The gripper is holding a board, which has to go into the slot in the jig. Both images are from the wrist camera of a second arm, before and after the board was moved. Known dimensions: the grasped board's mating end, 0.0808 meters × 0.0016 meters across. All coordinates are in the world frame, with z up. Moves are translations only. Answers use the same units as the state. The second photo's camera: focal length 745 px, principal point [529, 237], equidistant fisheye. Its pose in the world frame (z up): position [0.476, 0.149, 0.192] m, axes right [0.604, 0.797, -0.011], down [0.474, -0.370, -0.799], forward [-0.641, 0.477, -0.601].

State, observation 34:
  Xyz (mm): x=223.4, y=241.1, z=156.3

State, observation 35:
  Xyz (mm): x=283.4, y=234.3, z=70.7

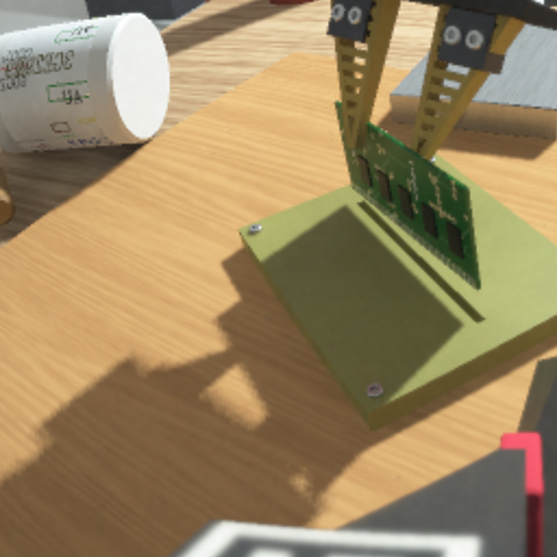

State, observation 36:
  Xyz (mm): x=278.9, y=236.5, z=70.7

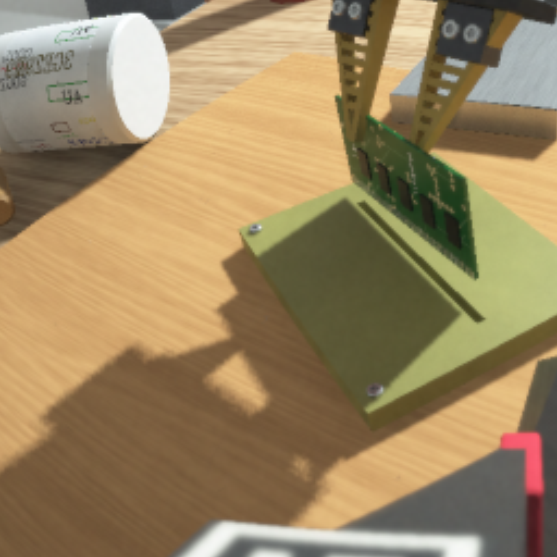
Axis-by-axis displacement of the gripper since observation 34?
x=55.5, y=-4.6, z=-85.6
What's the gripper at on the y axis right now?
236.5
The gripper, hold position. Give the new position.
x=278.9, y=236.5, z=70.7
